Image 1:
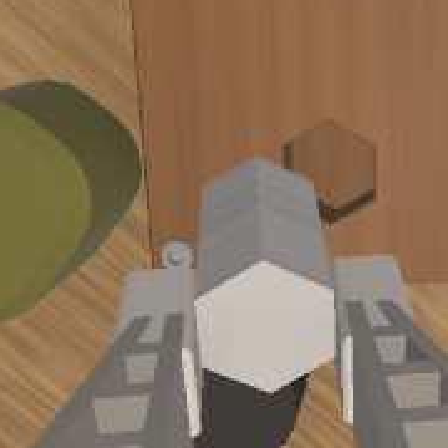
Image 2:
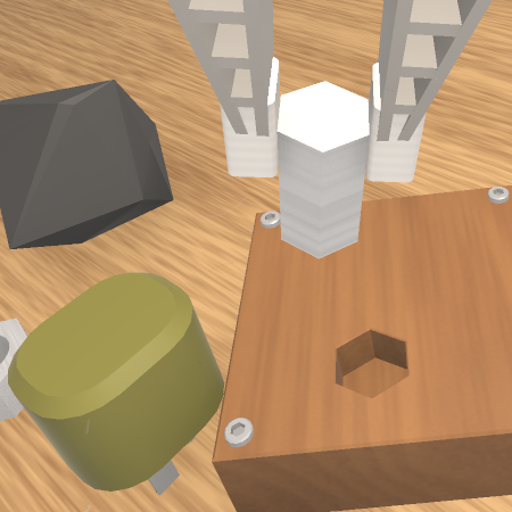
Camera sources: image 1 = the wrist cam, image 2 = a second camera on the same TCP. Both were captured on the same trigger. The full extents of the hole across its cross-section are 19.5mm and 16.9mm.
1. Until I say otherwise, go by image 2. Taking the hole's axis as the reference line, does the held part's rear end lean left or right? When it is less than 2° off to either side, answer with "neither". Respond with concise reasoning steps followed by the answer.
Tip at [320, 223]
30 mm back along its center line: [324, 115]
If it were straight, that would be at [291, 95]
The difference has a component of 27.5 px right
At about 5.83 px/mm, that's 27.5 / 5.83 = 4.7 mm
Its rear end leans asin(4.7 / 30) = 9° that way, so its tip points left
So: right

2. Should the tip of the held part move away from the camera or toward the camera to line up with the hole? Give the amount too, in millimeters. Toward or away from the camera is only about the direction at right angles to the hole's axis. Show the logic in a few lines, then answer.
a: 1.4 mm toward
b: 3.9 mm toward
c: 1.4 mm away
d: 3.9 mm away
Image 2: tip at [320, 223], hole at [370, 361]
Image 1: tip at [259, 213], hole at [329, 173]
Let g be the gap along the axis, d the offset away from image 2's camera, and s the offset to the right in image 2
s ≈ -4.7 mm
In image 2 it looks 28.4 mm out along the axis: 0.61 g + 0.79 d + 0.02 s = 28.4
In image 1 it looks 9.4 mm out along the axis: 0.23 g - 0.77 d - 0.59 s = 9.4
Solving: g = 41.7 mm, d = 3.9 mm
So: b

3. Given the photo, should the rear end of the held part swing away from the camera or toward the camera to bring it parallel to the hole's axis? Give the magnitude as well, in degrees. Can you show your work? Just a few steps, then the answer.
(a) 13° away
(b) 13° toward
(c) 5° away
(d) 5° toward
If it were straight, the held part would be seen about 50° from end-on
It's seen about 37° from end-on
Its rear end leans 50 - 37 = 13° toward the camera, so its tip points away from the camera
So: a
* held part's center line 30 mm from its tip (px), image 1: [266, 328]
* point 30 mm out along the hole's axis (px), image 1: [308, 213]
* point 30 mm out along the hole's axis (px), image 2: [353, 272]
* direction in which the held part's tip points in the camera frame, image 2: [-0.09, 0.67, 0.74]
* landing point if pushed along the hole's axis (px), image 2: [349, 353]
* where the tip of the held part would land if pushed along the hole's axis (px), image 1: [300, 157]
